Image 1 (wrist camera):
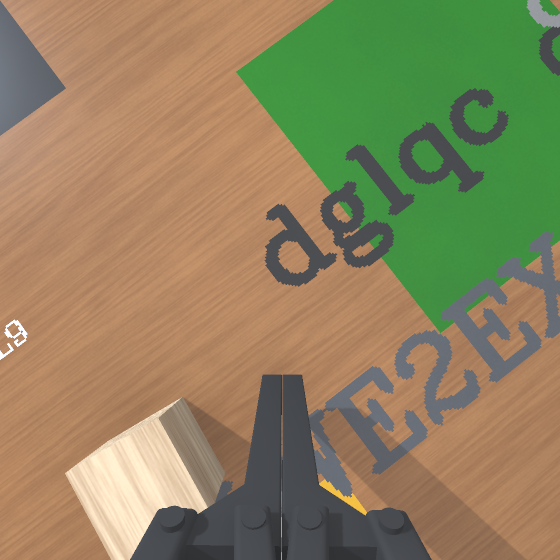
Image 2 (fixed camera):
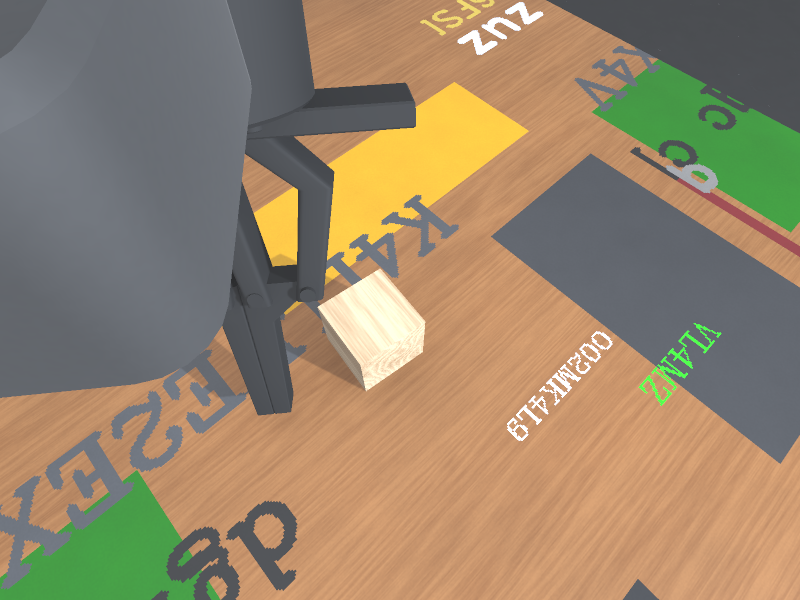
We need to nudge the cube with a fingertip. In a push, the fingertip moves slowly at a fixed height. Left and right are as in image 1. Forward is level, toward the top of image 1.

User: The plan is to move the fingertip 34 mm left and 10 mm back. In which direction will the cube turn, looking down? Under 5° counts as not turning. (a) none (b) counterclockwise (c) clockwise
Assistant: b
